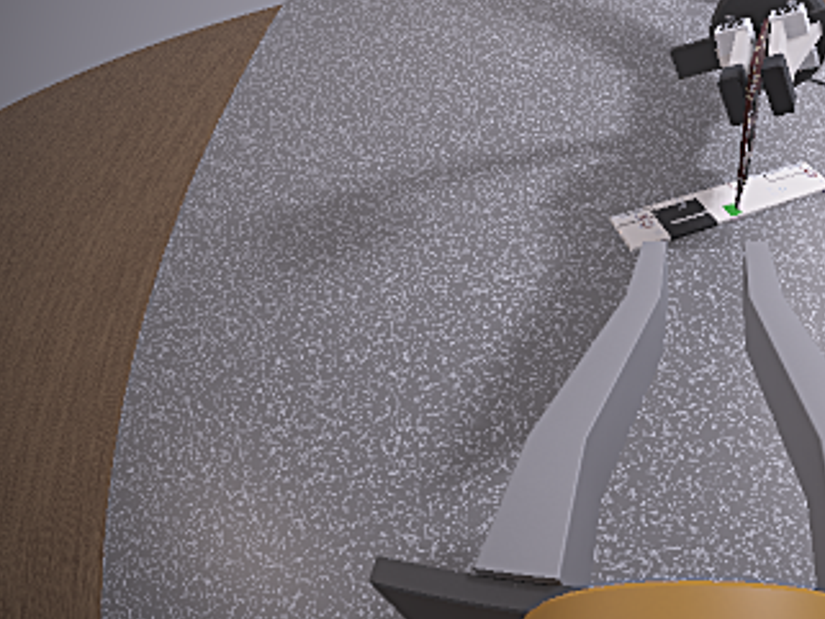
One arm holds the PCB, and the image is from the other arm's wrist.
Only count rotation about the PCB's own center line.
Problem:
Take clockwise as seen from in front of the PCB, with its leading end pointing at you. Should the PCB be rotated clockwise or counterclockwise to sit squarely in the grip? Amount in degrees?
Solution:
22° counterclockwise

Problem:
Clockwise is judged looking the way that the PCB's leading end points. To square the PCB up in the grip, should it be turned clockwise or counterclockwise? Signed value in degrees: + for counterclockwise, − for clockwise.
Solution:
-22

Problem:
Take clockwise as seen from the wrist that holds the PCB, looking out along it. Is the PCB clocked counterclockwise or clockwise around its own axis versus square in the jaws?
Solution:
Counterclockwise

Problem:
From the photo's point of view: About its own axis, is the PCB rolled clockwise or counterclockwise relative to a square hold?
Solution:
Clockwise

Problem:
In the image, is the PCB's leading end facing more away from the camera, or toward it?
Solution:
Toward
